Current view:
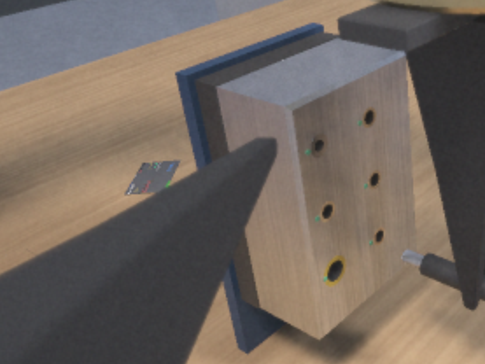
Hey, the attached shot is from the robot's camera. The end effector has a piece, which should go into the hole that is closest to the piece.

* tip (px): (404, 255)
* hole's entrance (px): (379, 236)
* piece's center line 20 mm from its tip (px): (444, 271)
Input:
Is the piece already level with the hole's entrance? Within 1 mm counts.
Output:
no
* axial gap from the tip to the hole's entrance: 12.2 mm
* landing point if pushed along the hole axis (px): (381, 245)
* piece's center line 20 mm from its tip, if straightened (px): (444, 271)
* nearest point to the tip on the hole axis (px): (402, 245)
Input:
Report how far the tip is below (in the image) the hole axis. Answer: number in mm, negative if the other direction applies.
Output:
3.3
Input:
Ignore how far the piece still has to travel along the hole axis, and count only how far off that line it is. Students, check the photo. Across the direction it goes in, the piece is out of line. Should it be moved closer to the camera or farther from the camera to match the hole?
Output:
Closer
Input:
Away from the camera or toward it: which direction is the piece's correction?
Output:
Toward the camera.
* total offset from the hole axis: 5.7 mm
